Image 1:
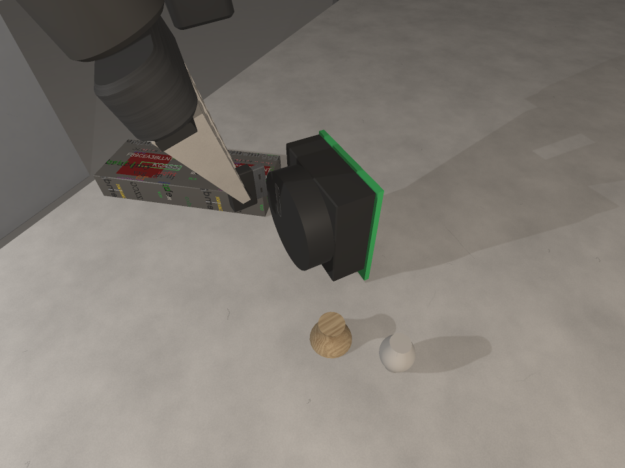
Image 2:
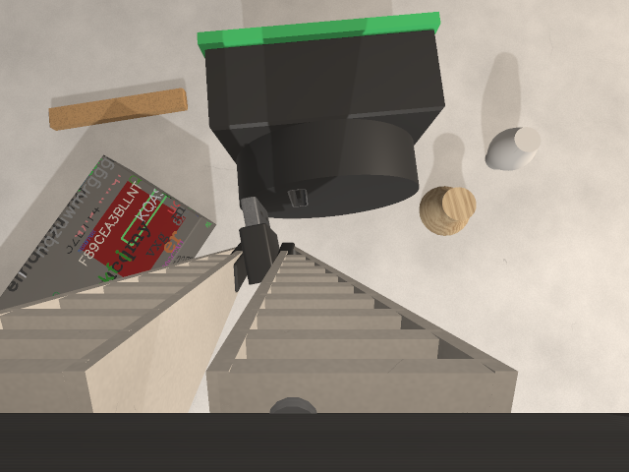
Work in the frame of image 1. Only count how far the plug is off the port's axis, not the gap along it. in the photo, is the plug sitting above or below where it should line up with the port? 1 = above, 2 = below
1

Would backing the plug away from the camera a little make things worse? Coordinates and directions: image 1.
Yes

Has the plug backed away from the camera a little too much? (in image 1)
Yes

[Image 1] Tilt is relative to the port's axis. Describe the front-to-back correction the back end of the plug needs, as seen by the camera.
Leaning away from the camera

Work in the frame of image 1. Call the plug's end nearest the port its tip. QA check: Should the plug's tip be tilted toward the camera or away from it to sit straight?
The tip should be tilted 5° toward the camera.

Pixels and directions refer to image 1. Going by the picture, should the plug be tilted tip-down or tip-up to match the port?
tip-down
